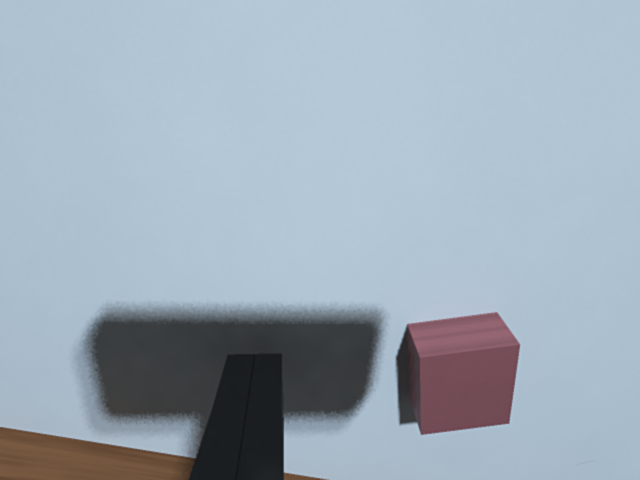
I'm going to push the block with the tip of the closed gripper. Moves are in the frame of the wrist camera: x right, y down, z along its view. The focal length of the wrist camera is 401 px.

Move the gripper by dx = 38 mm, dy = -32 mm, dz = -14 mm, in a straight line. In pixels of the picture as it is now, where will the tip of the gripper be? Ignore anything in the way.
(433, 243)

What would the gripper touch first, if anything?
Nothing

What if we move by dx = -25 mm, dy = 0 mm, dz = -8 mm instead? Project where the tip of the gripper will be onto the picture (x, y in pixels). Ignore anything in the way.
(137, 388)
